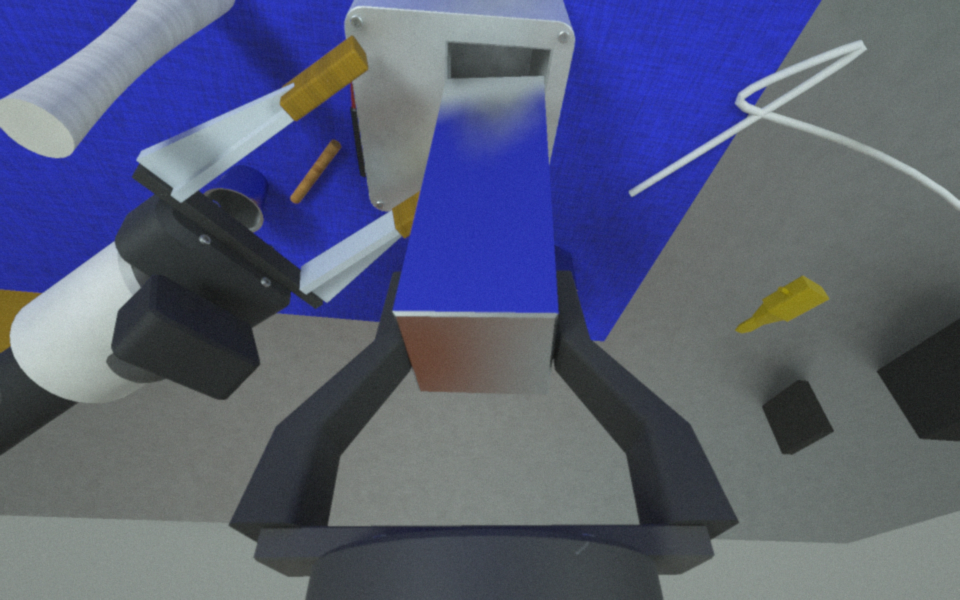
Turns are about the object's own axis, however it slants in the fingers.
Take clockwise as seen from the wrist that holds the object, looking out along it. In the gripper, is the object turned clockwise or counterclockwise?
Counterclockwise

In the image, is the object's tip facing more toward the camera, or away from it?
Away
